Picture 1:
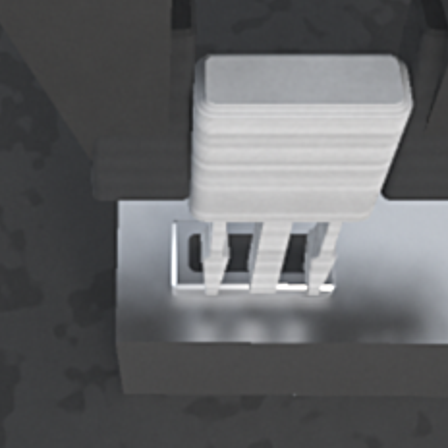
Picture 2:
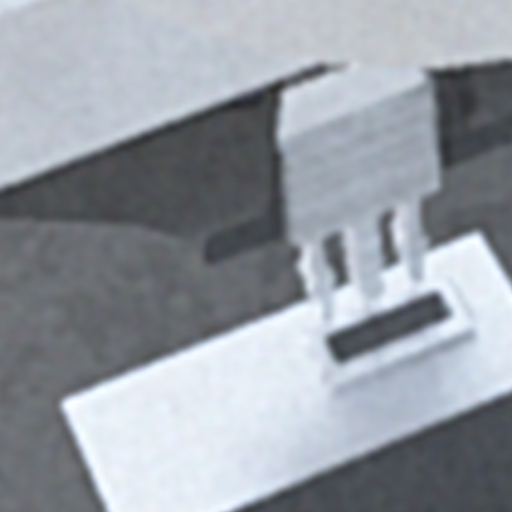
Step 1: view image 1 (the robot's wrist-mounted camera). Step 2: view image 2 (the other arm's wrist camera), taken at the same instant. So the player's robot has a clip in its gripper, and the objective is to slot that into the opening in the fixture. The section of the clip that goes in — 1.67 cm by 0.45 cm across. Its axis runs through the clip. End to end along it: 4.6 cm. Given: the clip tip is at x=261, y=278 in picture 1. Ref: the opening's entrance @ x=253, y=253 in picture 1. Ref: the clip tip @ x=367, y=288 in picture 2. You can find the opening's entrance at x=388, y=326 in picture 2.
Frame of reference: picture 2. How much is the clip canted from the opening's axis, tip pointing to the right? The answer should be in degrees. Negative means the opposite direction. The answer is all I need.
-1

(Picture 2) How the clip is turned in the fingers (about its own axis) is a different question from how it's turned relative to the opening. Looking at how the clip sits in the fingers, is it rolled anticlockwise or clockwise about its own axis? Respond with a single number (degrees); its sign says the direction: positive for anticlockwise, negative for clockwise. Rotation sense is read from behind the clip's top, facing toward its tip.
0

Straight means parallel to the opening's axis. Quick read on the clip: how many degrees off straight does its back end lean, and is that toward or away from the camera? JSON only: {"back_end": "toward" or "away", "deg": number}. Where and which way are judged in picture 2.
{"back_end": "toward", "deg": 6}

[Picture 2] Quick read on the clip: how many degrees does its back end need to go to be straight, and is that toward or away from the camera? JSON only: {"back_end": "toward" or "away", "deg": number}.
{"back_end": "away", "deg": 6}

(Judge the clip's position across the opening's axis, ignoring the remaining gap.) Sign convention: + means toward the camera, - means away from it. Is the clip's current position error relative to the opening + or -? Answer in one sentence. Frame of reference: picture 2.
The error is -.

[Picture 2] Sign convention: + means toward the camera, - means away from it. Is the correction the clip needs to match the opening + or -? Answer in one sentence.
The correction is +.
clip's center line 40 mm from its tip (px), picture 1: x=296, y=114
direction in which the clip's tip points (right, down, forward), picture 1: [0.00, 0.52, 0.86]
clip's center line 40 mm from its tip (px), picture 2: x=347, y=122
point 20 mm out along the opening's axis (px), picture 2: x=375, y=240
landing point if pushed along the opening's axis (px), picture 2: x=370, y=302
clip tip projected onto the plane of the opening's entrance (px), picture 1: x=259, y=286
